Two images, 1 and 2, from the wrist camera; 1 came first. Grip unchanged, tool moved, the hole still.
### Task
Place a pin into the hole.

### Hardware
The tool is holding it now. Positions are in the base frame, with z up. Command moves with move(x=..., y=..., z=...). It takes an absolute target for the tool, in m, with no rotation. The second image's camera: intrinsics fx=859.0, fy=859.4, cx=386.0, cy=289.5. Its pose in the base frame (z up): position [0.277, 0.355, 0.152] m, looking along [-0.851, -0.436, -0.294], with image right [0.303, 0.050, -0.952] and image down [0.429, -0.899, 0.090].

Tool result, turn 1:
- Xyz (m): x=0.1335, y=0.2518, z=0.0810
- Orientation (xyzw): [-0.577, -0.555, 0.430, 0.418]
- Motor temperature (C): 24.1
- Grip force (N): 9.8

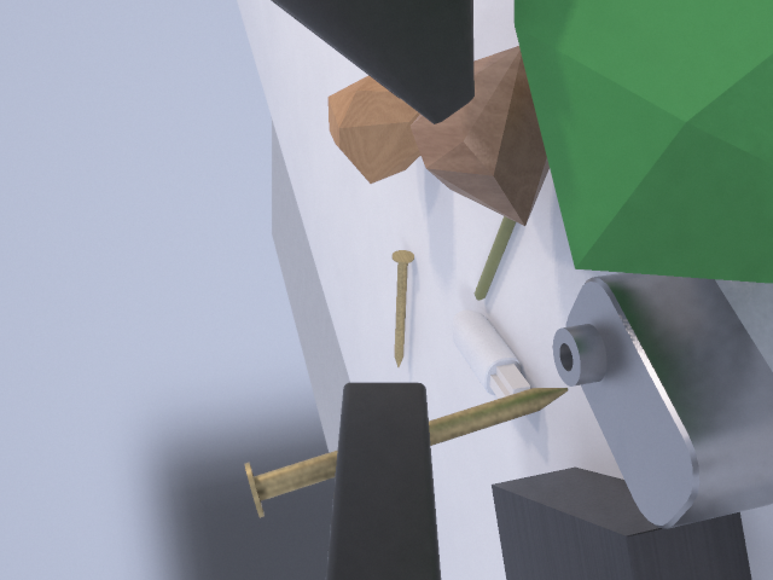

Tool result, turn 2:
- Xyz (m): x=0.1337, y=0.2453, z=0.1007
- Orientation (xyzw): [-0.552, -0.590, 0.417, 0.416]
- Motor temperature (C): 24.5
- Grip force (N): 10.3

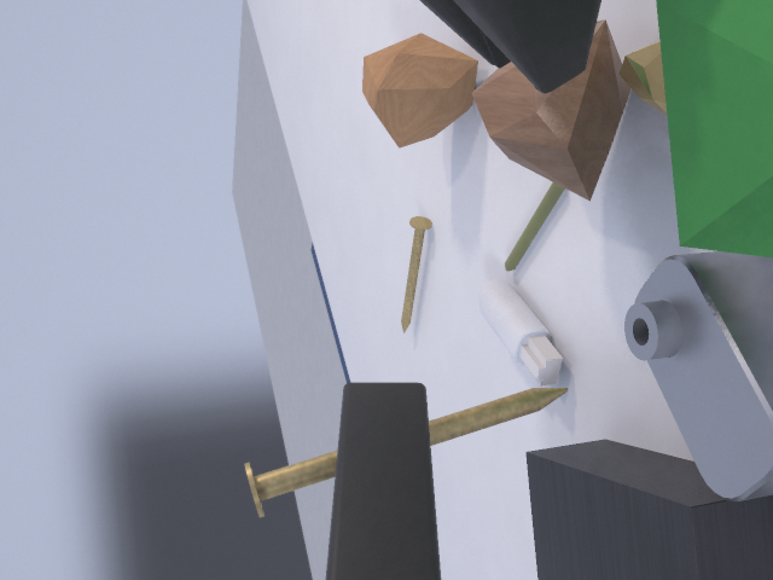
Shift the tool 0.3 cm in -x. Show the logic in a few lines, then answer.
Now at x=0.1337, y=0.2453, z=0.1007
Move by x=-0.0030, y=0.0000, z=0.0000
x: 0.1337 - 0.0030 = 0.1307
y: 0.2453 + 0.0000 = 0.2453
z: 0.1007 + 0.0000 = 0.1007
Answer: move(x=0.1307, y=0.2453, z=0.1007)
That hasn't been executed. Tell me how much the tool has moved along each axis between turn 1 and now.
x=0.0002, y=-0.0065, z=0.0197
